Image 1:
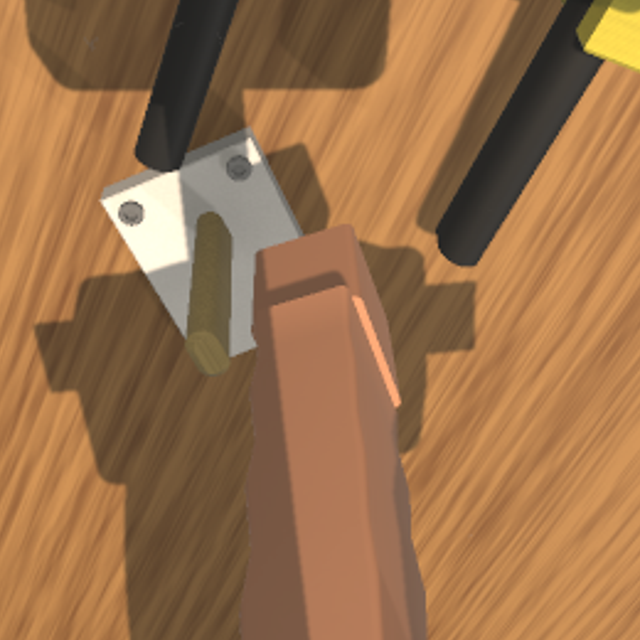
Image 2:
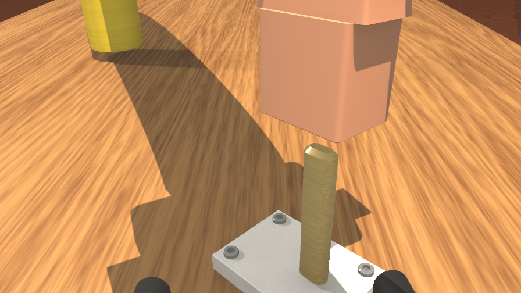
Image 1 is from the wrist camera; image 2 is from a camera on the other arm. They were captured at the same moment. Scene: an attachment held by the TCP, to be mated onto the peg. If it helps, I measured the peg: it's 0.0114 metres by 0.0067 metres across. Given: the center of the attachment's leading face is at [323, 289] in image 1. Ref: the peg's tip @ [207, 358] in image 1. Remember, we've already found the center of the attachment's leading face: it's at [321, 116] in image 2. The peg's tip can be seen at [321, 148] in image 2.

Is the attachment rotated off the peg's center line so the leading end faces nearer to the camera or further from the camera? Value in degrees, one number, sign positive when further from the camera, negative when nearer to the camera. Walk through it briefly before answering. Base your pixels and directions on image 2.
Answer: If it were straight, the attachment would be seen about 65° from end-on
It's seen about 68° from end-on
Its tail end leans 68 - 65 = 3° further from the camera, so its leading end points nearer to the camera
Answer: -3

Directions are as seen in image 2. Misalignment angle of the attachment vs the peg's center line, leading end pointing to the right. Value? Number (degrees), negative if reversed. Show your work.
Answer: Leading end at [321, 116]
10 mm back along its center line: [325, 65]
If it were straight, that would be at [324, 66]
The difference has a component of 0.7 px to the right
At about 5.56 px/mm, that's 0.7 / 5.56 = 0.1 mm
Its tail end leans asin(0.1 / 10) = 1° that way, so its leading end points to the left
Answer: -1

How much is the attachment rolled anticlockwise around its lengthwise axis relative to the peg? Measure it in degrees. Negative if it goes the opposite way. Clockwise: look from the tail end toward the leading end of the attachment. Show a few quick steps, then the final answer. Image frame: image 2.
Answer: Across its leading end, its midline runs from [285, 102] to [364, 132]
Matched to the peg, that would run from [282, 103] to [367, 131]
So it's rolled about 4° clockwise
Answer: -4

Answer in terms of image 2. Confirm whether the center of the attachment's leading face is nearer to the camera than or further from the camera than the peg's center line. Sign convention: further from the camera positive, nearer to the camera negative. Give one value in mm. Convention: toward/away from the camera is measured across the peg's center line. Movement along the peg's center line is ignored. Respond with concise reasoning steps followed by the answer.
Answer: Image 2: leading end at [321, 116], peg at [321, 148]
Image 1: leading end at [323, 289], peg at [207, 358]
Let g be the gap along the axis, d the offset away from image 2's camera, and s the offset to the right in image 2
s ≈ -0.4 mm
In image 2 it looks 6.1 mm out along the axis: 0.87 g + 0.49 d = 6.1
In image 1 it looks 17.0 mm across the axis (right is positive): -0.43 d - 0.9 s = 17.0
Solving: g = 28.8 mm, d = -38.7 mm
Answer: -38.7
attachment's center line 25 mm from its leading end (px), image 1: [330, 393]
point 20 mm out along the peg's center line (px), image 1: [203, 424]
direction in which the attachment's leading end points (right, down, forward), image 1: [-0.07, -0.53, 0.84]
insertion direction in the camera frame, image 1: [-0.10, -0.50, 0.86]
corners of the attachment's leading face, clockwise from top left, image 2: [257, 111], [309, 94], [389, 121], [337, 145]
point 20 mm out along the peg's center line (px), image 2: [325, 86]
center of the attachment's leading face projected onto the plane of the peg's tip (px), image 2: [314, 230]
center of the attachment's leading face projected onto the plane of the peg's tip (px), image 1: [311, 206]
